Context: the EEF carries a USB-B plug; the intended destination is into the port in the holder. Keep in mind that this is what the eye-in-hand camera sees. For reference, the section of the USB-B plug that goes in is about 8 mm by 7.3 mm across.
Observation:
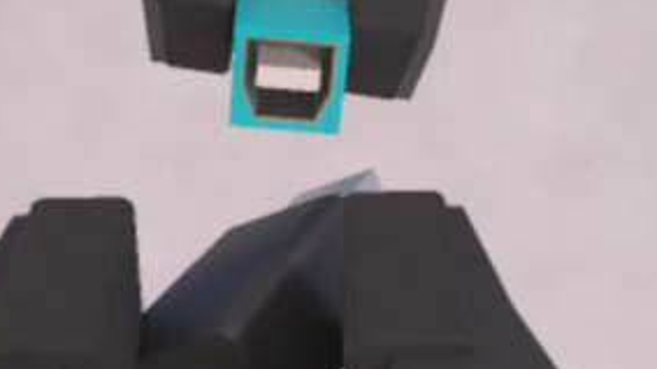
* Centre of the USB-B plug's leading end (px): [352, 215]
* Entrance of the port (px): [288, 80]
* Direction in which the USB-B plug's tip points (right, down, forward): [0.32, -0.44, 0.84]
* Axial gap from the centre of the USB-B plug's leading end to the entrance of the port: 24 mm
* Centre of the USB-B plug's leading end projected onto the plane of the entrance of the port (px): [346, 123]
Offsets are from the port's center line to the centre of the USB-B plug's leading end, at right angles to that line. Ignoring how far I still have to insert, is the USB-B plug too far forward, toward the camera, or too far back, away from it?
It's too far back.
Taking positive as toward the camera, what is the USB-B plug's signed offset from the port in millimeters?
-5 mm
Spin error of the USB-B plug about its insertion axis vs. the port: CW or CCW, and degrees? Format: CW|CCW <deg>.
CCW 31
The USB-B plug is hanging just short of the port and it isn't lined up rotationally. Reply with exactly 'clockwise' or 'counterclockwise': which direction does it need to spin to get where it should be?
clockwise
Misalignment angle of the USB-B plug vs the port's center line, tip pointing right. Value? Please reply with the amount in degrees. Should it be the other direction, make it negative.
+20
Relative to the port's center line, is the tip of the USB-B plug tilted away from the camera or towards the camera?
Away
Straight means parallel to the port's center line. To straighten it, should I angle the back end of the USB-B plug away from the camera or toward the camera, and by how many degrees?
Away from the camera, 2 degrees
